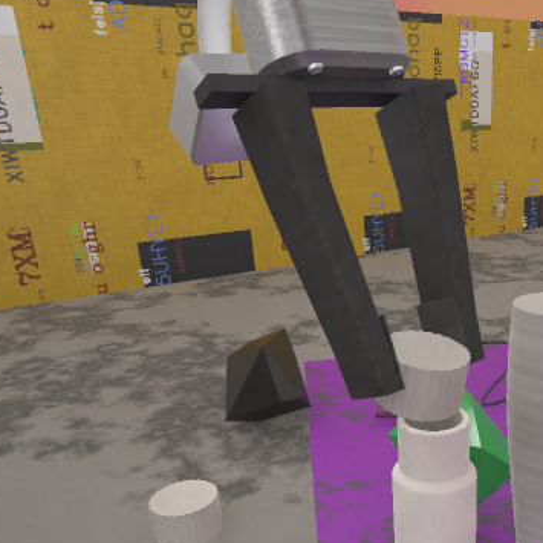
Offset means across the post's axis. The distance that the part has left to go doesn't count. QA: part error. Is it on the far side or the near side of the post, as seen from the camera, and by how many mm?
Far side, 10 mm

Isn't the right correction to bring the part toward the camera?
Yes

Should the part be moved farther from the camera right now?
No

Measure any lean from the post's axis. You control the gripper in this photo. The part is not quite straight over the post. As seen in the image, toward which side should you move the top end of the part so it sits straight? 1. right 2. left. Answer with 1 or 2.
2

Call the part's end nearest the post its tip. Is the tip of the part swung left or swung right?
It's swung left.

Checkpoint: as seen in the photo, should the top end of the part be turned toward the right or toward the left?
left

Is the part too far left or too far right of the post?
left

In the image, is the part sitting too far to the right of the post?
No

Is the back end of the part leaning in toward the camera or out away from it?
toward
